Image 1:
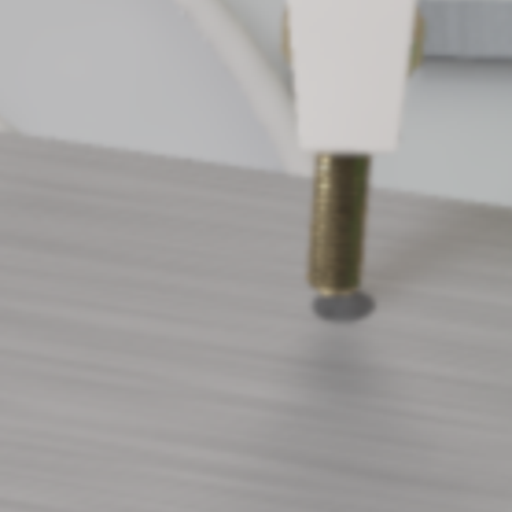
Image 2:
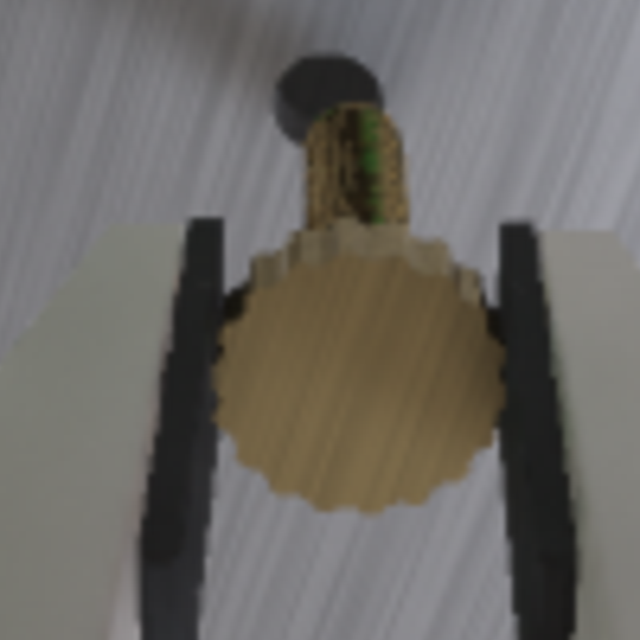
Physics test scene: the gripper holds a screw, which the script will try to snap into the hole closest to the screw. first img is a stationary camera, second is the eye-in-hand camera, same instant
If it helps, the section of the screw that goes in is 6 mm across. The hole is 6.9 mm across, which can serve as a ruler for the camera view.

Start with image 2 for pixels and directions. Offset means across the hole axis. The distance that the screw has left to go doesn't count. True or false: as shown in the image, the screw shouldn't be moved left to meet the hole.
False

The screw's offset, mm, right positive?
2 mm

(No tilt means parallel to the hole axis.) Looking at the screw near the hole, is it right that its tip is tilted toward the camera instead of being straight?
No

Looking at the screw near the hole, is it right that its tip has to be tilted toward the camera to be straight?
Yes

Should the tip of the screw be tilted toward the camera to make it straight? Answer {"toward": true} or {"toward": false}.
{"toward": true}

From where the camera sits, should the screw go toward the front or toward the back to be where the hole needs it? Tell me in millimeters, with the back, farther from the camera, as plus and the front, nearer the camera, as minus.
-1 mm

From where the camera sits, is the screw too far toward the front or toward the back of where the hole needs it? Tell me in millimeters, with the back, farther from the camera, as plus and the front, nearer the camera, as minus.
+1 mm

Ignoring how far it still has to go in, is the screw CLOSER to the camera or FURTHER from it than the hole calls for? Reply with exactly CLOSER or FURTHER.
FURTHER
